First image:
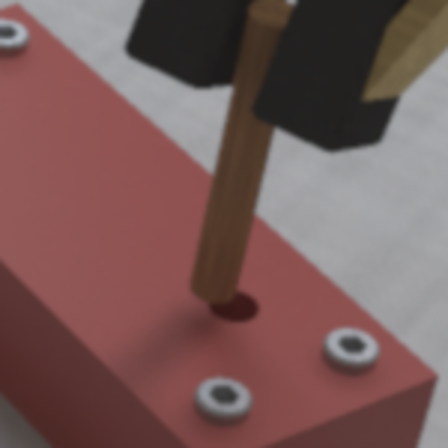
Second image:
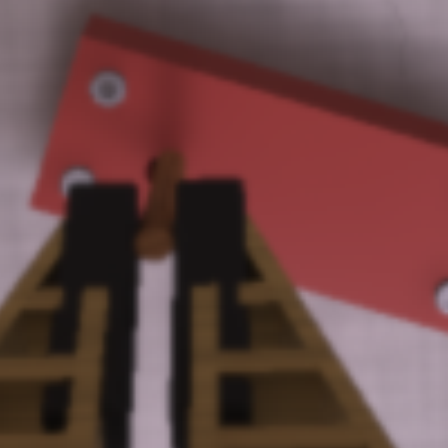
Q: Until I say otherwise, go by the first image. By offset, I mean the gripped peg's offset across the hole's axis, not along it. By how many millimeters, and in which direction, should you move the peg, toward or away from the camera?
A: 1.1 mm away from the camera
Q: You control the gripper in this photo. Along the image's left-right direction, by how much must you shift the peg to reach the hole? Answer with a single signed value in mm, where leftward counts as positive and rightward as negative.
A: -2.1 mm
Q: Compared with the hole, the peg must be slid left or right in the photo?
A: Right
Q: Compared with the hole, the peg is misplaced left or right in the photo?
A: Left
